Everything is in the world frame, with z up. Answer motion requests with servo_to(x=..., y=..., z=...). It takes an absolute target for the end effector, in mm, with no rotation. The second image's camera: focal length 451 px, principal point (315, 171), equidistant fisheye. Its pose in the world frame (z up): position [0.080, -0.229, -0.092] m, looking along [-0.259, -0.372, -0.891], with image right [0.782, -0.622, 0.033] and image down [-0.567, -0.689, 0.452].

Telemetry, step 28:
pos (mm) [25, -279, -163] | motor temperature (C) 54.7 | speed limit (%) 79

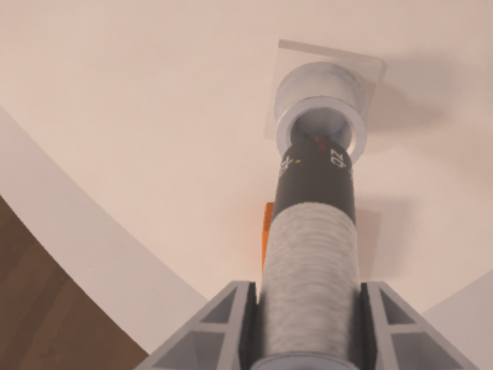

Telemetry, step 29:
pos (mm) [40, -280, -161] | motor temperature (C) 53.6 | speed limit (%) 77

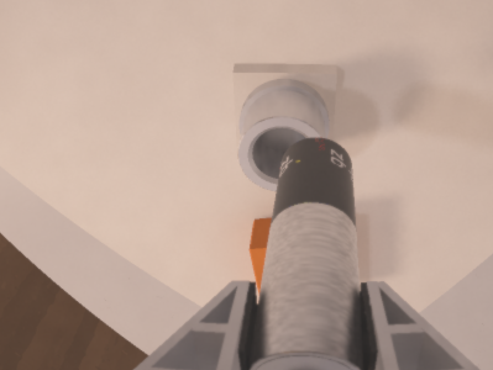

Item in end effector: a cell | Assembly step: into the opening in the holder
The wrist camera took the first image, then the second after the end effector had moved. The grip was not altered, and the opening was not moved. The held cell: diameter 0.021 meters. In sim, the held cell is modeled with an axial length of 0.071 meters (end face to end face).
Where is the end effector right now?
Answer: [40, -280, -161]

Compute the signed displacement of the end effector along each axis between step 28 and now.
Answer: [15, -1, 2]

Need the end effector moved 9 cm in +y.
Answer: servo_to(x=40, y=-190, z=-161)
